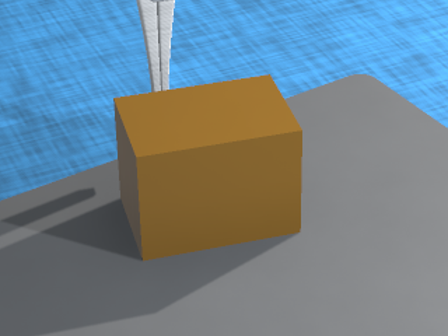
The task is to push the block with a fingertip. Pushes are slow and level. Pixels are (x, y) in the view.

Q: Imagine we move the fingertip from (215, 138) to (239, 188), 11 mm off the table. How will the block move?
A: It slides, and turns clockwise by about 20° (seen from above).
